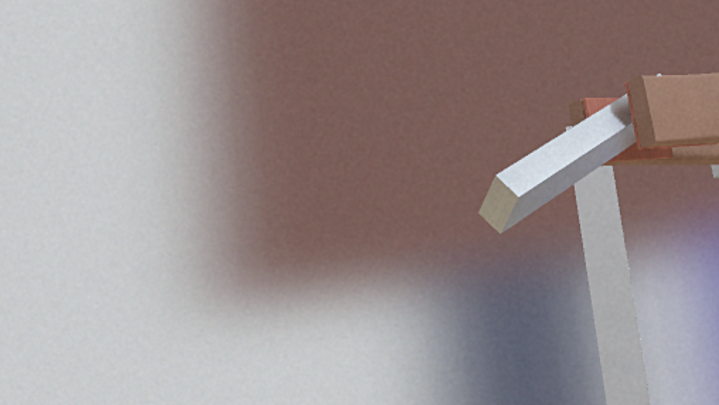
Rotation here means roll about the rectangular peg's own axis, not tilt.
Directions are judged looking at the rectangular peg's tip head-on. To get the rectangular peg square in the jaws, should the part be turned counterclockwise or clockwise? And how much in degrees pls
31° clockwise

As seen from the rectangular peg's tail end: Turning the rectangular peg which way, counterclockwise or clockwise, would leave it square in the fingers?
Counterclockwise

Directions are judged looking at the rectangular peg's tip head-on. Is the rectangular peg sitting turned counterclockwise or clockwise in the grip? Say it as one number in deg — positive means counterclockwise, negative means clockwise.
31
